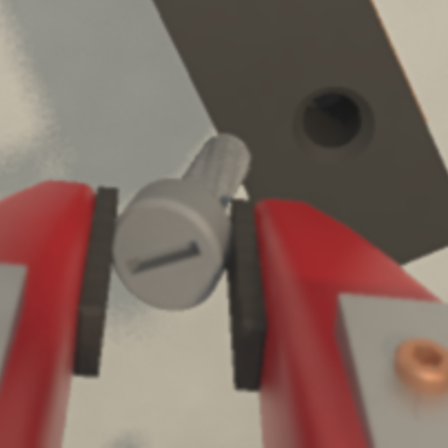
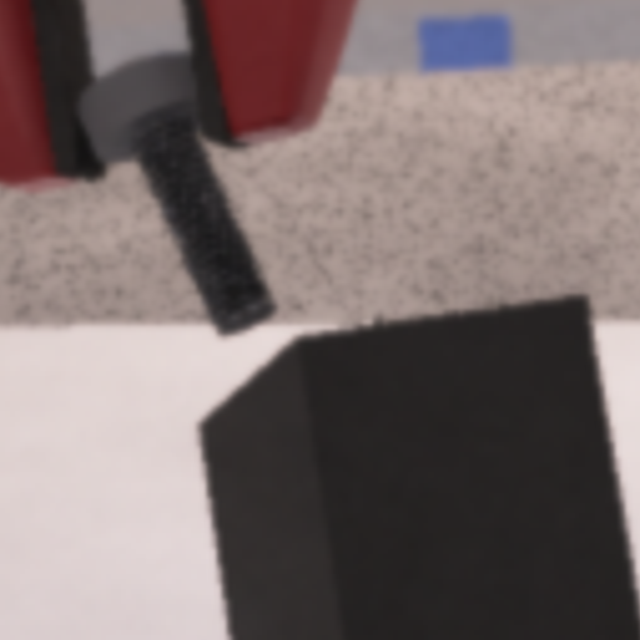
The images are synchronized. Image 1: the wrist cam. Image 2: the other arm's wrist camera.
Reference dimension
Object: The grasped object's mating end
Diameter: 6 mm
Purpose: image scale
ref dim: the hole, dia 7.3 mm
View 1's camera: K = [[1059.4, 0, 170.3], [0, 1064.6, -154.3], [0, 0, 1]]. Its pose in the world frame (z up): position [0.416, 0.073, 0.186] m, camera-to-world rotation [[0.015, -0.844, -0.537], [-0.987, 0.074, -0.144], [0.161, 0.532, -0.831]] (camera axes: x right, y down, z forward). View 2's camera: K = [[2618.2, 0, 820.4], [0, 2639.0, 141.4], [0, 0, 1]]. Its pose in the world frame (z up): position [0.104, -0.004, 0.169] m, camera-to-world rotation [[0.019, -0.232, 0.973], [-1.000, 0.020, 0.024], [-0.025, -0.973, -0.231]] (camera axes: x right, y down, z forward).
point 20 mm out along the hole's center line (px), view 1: (360, 211)
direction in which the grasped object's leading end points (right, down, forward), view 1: [0.30, -0.12, 0.94]
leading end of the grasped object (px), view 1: (226, 157)
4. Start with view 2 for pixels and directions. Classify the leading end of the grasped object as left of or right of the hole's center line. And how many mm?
13.2 mm left
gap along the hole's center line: 4.7 mm
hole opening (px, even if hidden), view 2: (409, 348)
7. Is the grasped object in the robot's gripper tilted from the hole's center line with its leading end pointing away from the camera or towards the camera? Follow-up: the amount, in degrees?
7 degrees towards
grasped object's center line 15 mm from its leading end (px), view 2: (177, 169)
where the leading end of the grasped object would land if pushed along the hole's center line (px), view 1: (225, 138)
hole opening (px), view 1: (333, 125)
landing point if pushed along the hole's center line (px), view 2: (256, 375)
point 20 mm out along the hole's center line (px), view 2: (373, 122)
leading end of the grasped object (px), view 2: (248, 321)
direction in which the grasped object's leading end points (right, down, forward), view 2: [0.46, 0.86, -0.21]
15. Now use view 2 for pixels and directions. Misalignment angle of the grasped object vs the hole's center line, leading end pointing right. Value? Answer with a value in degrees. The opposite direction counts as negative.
16
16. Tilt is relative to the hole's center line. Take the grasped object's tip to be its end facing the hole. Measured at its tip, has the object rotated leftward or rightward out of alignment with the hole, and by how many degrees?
Rightward, 16°
